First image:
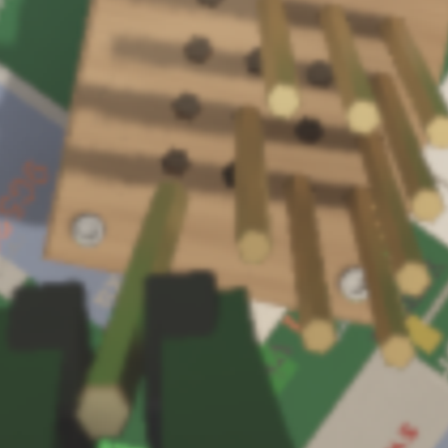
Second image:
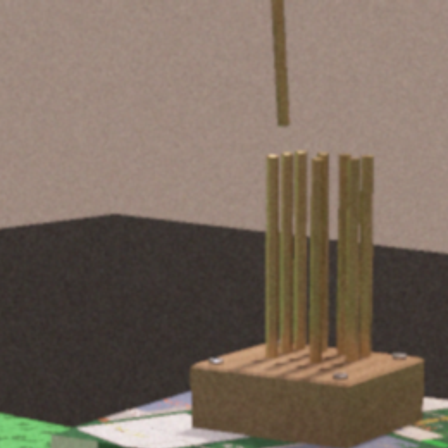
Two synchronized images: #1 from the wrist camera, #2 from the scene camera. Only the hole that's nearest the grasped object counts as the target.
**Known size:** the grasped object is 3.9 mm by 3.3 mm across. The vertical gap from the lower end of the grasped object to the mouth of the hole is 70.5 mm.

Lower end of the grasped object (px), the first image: [170, 198]
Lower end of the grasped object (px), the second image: [283, 125]
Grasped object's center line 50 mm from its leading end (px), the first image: [124, 345]
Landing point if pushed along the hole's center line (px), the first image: [185, 61]
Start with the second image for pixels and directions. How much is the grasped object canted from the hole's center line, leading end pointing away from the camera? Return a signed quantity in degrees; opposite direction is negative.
1
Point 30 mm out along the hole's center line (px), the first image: [194, 96]
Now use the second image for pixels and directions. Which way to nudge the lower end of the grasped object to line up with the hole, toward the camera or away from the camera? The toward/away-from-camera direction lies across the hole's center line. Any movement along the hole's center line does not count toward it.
Away
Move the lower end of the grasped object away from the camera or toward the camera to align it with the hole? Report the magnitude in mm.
Away, 2 mm
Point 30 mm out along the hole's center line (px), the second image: [280, 263]
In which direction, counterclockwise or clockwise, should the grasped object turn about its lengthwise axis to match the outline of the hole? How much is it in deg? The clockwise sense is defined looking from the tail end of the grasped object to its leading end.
Unclear from this view: probably between 39° clockwise and 5° clockwise. I'd look again from closer, or from another side.
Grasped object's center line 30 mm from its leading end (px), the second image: [278, 21]
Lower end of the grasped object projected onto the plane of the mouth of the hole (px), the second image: [282, 365]
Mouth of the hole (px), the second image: [279, 364]
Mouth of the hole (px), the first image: [198, 49]
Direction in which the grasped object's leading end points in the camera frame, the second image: [0.05, 0.97, 0.23]
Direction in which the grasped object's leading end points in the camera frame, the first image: [0.05, 0.01, 1.00]
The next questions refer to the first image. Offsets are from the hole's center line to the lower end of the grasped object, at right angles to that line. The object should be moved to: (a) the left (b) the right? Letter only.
b
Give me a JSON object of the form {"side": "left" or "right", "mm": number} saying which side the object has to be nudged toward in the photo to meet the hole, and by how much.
{"side": "right", "mm": 2}
